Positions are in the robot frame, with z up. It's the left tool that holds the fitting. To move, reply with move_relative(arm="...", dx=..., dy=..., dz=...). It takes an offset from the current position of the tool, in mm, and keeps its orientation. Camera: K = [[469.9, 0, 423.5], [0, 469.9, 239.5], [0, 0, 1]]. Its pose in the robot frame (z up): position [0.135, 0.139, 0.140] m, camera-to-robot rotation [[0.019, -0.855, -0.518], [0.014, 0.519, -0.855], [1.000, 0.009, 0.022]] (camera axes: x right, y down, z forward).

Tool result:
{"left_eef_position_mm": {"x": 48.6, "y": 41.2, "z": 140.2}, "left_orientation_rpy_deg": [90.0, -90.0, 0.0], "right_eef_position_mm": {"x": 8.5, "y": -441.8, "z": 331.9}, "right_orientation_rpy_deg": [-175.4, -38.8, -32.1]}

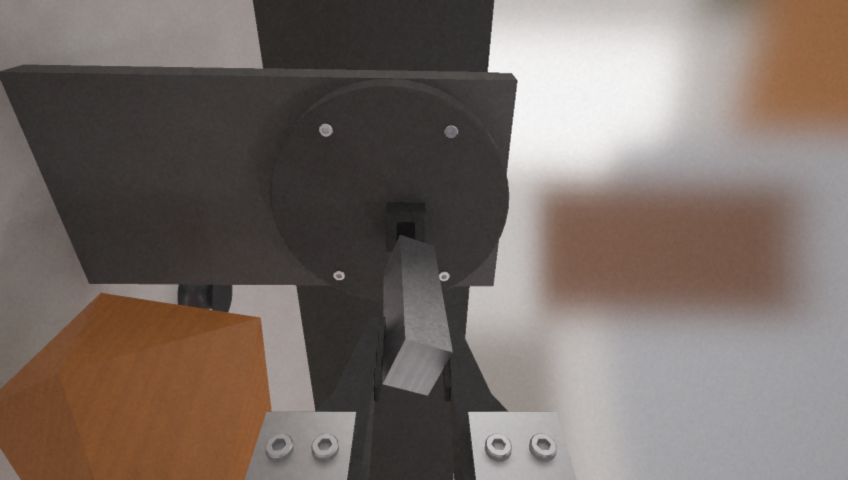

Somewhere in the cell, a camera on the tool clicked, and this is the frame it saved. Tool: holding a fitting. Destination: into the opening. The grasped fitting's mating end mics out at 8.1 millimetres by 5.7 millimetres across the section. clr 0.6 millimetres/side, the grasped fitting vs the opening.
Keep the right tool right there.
move_relative(arm="right", dx=0.0, dy=0.0, dz=0.0)
